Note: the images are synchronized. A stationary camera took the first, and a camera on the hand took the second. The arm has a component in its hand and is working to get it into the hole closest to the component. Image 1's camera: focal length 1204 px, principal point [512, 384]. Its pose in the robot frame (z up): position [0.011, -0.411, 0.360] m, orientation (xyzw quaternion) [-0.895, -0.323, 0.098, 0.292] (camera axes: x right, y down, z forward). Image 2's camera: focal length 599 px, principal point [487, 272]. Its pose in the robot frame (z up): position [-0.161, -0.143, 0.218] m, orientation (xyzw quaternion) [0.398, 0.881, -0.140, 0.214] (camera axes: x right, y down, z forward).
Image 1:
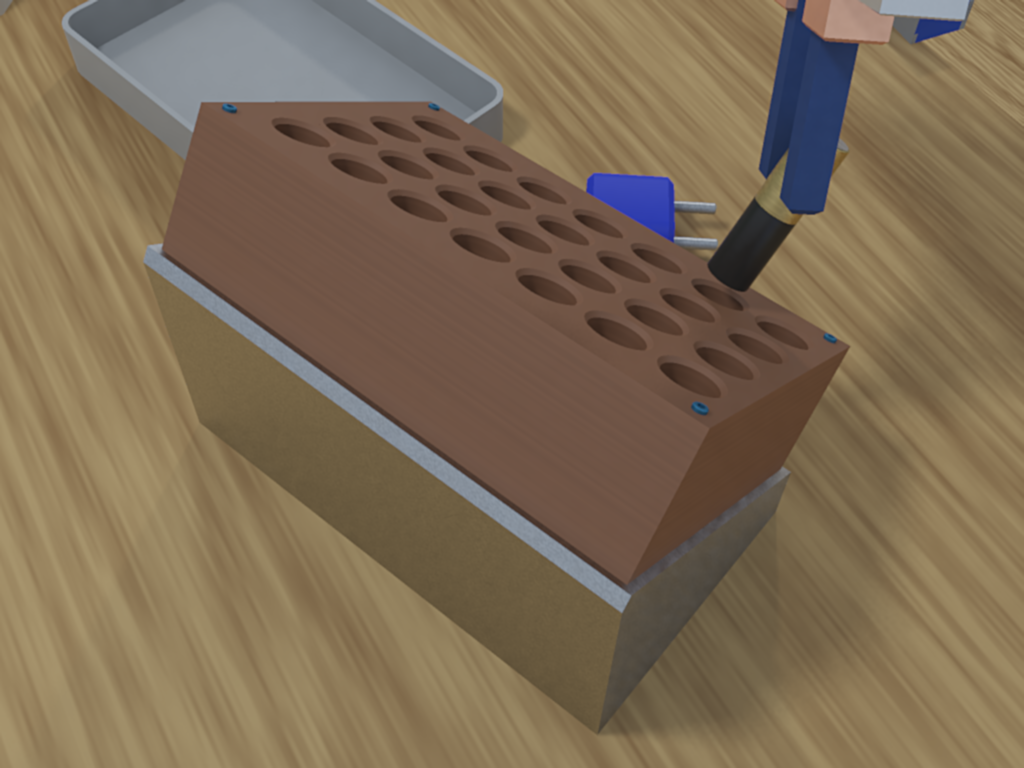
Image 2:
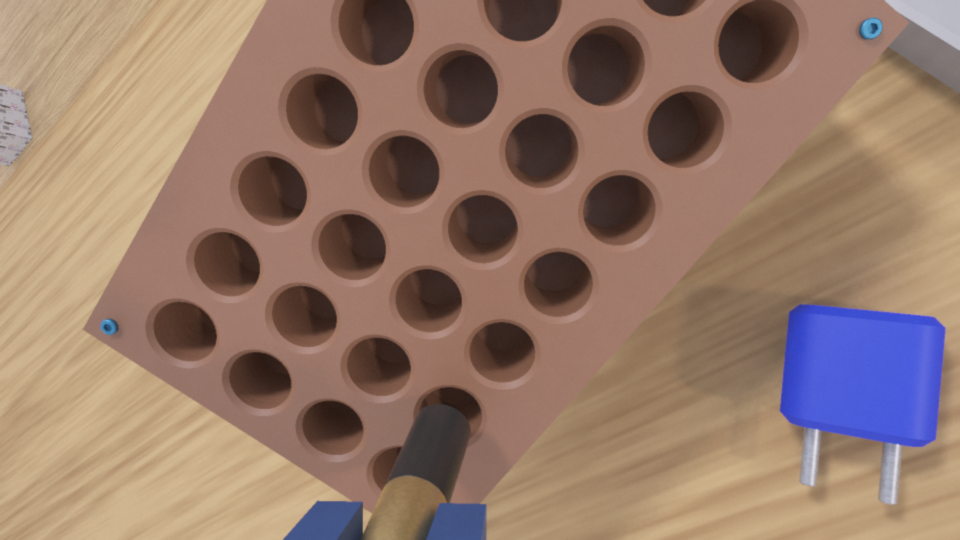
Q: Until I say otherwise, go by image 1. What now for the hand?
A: Swing the component's tail end 8.7° left and 4.0° away from the camera, pivoting on its tip. Shift the component 1.3 mm away from the camera. Then push it straight in.
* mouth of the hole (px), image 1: [720, 294]
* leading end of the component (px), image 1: [727, 277]
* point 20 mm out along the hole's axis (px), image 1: [750, 235]
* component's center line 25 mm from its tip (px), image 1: [776, 209]
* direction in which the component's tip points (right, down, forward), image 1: [-0.47, 0.73, 0.50]
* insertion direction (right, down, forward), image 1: [-0.36, 0.83, 0.42]
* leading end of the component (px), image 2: [442, 427]
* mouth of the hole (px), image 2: [449, 418]
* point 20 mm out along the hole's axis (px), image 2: [439, 464]
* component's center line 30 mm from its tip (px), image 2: [407, 521]
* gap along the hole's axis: 6.0 mm
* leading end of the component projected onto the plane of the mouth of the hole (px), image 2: [445, 414]
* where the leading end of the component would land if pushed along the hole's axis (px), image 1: [718, 294]
